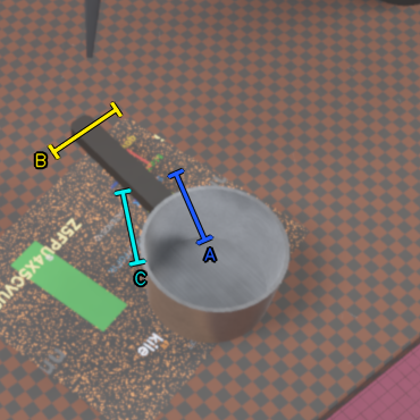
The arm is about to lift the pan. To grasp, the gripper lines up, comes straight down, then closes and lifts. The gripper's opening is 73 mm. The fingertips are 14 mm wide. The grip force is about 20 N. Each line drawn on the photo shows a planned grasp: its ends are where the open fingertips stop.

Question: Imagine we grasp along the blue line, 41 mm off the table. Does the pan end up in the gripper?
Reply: Yes
